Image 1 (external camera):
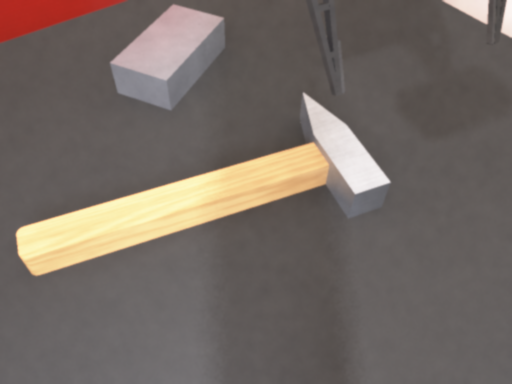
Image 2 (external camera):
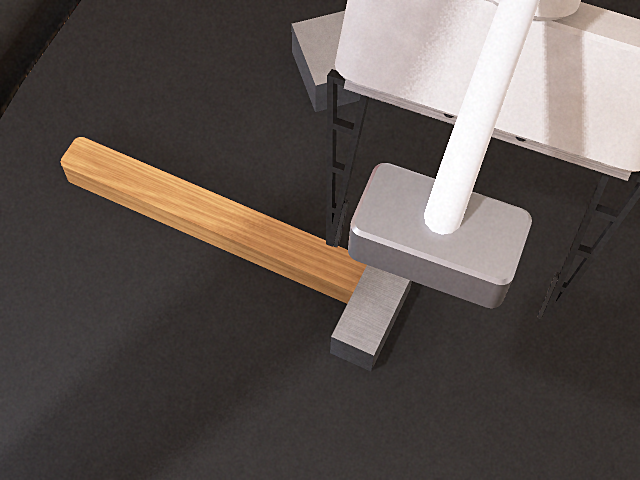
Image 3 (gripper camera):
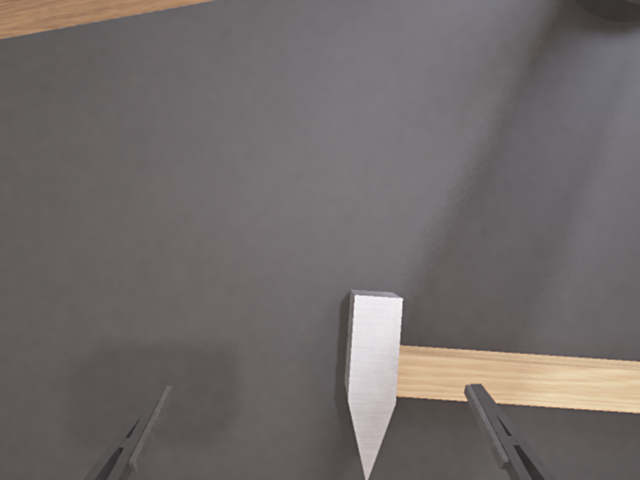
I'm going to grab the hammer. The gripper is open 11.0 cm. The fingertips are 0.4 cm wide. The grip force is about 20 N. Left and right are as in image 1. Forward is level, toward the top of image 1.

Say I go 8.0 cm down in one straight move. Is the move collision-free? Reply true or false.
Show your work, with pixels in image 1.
Path of the gripper's tip: [420, 67] to [389, 158]
Height above the table: 9.6 cm to 1.7 cm
Nothing is in the way.
Answer: true
